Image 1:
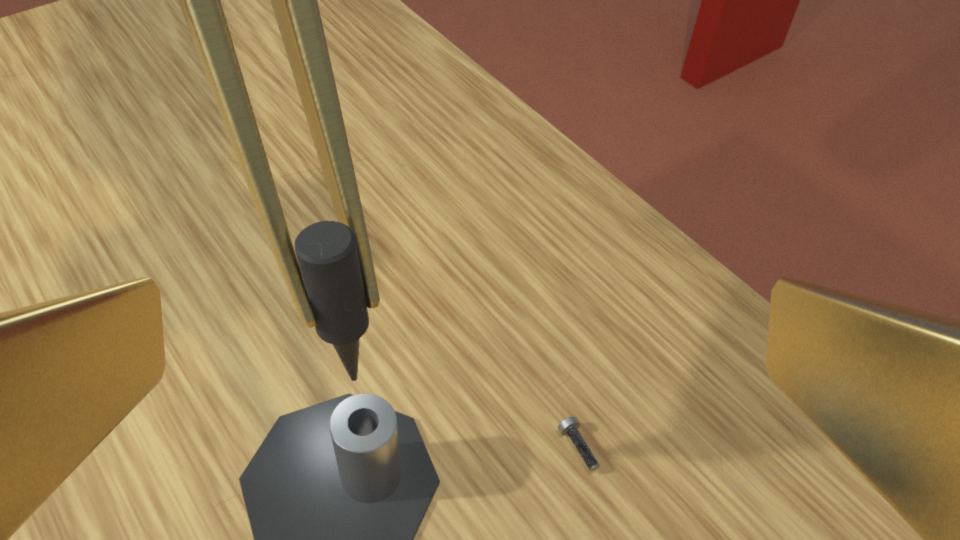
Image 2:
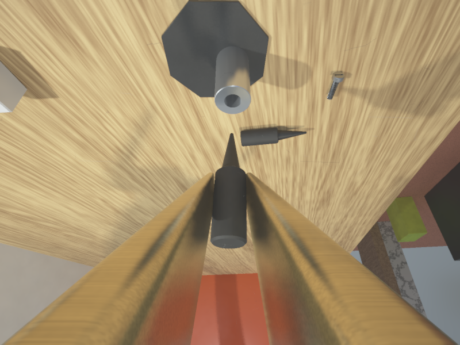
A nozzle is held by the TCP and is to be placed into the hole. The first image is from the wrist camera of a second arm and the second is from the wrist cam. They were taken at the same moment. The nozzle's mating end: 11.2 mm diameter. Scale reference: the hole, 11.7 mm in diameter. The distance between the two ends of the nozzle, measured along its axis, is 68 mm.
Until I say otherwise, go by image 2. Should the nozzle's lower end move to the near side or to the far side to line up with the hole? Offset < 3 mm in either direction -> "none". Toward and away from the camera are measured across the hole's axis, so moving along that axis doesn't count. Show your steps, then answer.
Image 2: tip at (231, 134), hole at (232, 101)
Image 1: tip at (354, 378), hole at (363, 421)
Let g be the gap along the axis, d the offset away from image 2's camera, and s the offset to the right in image 2
s ≈ -0.8 mm
In image 2 it looks 19.4 mm out along the axis: 0.67 g + 0.74 d = 19.4
In image 1 it looks 15.0 mm out along the axis: 0.5 g - 0.85 d + 0.18 s = 15.0
Solving: g = 29.5 mm, d = -0.5 mm
Answer: none

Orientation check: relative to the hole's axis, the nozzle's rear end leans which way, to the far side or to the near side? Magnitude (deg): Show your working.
Tip at (231, 134)
50 mm back along its center line: (229, 208)
If it were straight, that would be at (232, 210)
The difference has a component of 1.8 px to the near side
At about 0.78 px/mm, that's 1.8 / 0.78 = 2.3 mm
Its rear end leans asin(2.3 / 50) = 3° that way, so its tip points to the far side
Answer: 3° to the near side

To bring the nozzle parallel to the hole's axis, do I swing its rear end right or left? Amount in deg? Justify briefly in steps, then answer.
Tip at (231, 134)
50 mm back along its center line: (229, 208)
If it were straight, that would be at (232, 210)
The difference has a component of 2.5 px left
At about 2.0 px/mm, that's 2.5 / 2.0 = 1.2 mm
Its rear end leans asin(1.2 / 50) = 1° that way, so its tip points right
Answer: 1° right

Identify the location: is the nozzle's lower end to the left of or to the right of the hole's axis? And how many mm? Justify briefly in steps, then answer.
Tip at (231, 134), hole at (232, 101)
Gap along the axis ≈ 29.5 mm
Pushed straight in, it lands at (231, 100)
Its miss has a component of 1.1 px left
Scale that way ≈ 1.47 px/mm
Offset = 1.1 / 1.47 = 0.7 mm
Answer: 0.7 mm left

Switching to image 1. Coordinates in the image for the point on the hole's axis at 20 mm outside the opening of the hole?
(358, 393)

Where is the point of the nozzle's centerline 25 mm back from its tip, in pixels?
(344, 333)

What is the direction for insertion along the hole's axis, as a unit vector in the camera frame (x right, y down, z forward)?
[-0.03, 0.64, 0.77]

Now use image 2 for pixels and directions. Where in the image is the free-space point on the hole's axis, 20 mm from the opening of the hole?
(232, 123)

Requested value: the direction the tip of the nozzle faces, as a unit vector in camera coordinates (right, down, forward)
[0.03, -0.83, 0.56]

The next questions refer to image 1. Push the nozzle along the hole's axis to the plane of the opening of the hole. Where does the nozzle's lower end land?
(360, 421)
